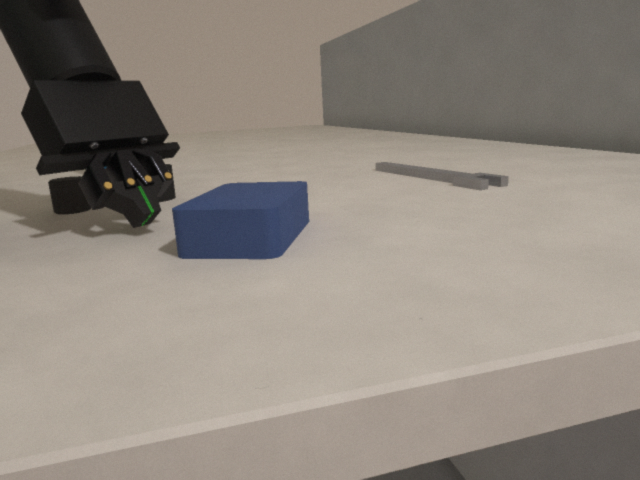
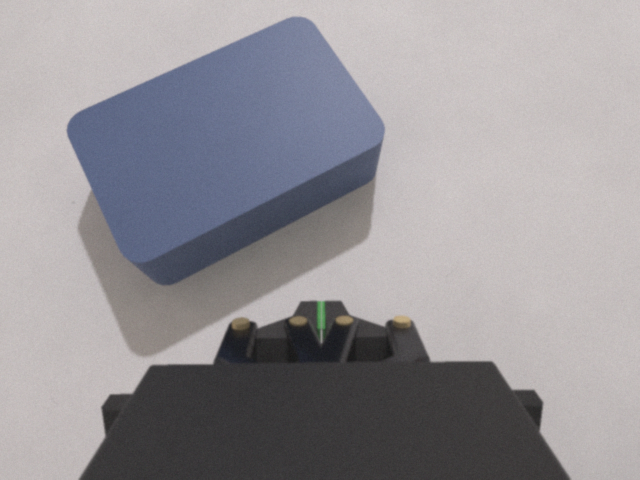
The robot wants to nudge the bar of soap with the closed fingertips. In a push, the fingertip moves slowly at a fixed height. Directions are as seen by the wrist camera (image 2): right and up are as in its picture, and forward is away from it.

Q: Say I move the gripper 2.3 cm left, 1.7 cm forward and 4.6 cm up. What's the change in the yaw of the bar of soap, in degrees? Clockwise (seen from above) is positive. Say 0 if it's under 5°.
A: 0

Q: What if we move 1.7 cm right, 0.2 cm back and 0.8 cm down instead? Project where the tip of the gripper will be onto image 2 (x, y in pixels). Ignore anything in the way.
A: (378, 354)

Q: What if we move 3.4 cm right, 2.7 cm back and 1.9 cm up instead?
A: (455, 271)

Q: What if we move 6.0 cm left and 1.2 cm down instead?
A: (126, 367)
